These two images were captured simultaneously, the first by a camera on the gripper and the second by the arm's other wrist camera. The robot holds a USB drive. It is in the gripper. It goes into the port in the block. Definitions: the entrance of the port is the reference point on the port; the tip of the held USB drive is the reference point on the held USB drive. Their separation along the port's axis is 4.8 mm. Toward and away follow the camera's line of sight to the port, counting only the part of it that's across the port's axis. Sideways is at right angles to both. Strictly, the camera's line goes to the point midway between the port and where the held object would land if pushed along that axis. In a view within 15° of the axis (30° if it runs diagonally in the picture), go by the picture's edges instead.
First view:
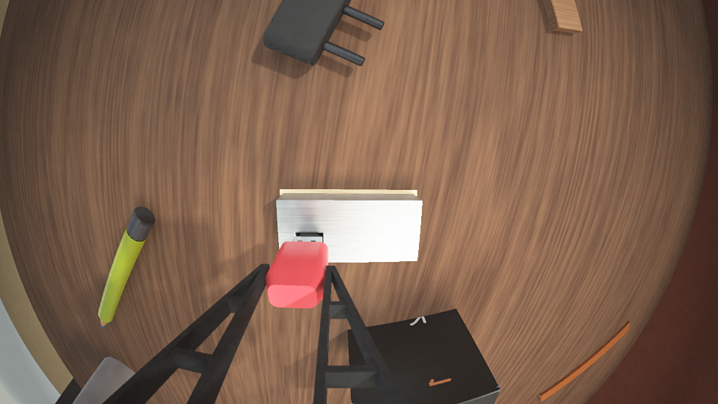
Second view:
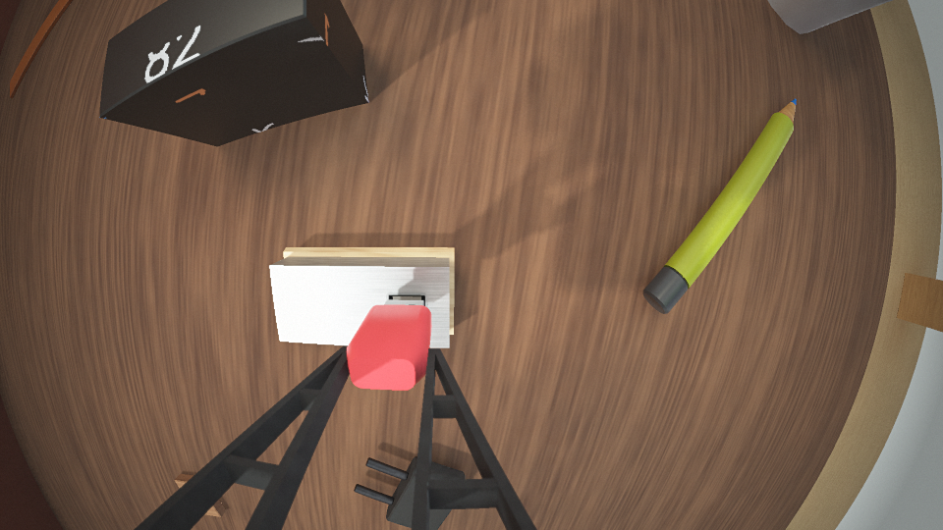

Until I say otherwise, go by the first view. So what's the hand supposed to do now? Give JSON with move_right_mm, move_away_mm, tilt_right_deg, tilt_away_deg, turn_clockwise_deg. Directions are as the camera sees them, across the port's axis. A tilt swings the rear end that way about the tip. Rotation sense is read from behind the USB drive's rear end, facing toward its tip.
{"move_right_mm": 0.0, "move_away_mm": 0.0, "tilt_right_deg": 0, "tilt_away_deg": 0, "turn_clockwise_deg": 0}
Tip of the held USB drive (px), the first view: (308, 241)
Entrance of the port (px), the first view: (309, 237)
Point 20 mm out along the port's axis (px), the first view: (303, 256)
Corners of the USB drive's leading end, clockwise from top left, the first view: (293, 236), (322, 236), (322, 246), (294, 246)
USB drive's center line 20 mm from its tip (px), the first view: (302, 262)
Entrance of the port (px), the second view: (406, 301)
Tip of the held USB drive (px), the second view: (405, 306)
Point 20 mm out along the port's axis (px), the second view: (398, 324)
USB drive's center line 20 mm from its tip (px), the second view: (396, 331)
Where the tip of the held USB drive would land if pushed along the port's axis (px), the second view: (406, 301)
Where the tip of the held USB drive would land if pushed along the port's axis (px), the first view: (309, 237)
